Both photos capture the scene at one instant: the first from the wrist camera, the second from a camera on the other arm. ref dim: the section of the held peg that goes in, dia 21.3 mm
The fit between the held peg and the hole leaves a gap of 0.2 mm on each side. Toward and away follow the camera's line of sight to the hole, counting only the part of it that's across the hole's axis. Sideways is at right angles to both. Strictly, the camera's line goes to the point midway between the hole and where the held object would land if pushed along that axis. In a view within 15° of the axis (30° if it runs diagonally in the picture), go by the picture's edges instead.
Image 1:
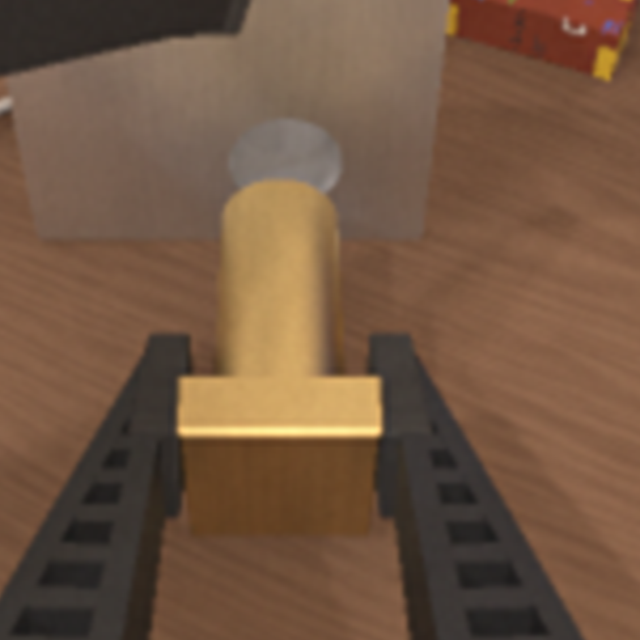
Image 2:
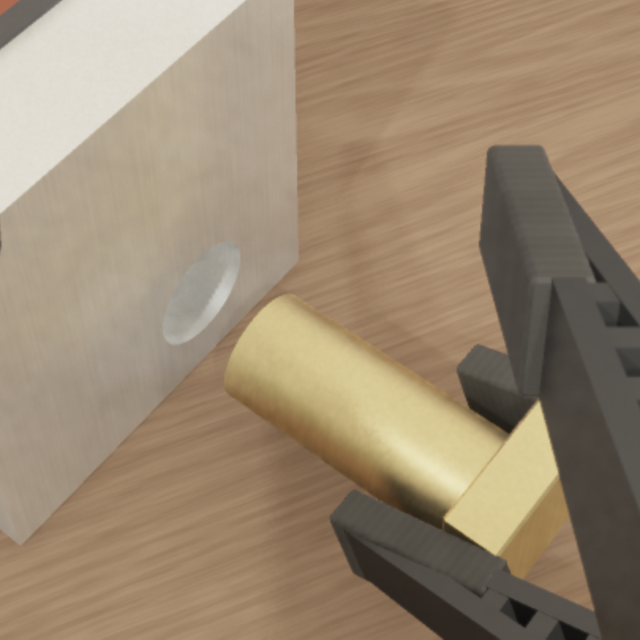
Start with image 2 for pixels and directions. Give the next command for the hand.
Move the held peg 1.7 mm toward the top of the picture and 1.0 mm to the near side. Then guide it straight in.

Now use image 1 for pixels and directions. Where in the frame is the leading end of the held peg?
(279, 222)

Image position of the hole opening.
(285, 163)

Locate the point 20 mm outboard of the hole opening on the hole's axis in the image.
(286, 235)

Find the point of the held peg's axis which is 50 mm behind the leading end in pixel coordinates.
(279, 444)

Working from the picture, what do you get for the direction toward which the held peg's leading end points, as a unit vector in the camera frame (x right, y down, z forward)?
[0.00, -0.76, 0.65]

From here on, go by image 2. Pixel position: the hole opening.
(202, 293)

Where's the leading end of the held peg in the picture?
(262, 345)

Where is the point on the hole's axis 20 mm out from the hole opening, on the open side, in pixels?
(287, 350)

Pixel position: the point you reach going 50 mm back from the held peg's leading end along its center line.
(496, 503)

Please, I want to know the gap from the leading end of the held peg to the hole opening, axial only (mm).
15.0 mm

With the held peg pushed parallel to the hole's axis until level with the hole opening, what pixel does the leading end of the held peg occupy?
(198, 302)

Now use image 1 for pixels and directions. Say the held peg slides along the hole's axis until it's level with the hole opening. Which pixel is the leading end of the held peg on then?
(279, 170)
